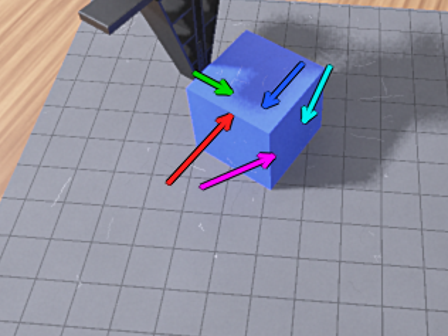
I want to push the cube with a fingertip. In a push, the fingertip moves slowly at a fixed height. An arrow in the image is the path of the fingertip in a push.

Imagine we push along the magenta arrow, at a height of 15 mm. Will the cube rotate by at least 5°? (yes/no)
yes
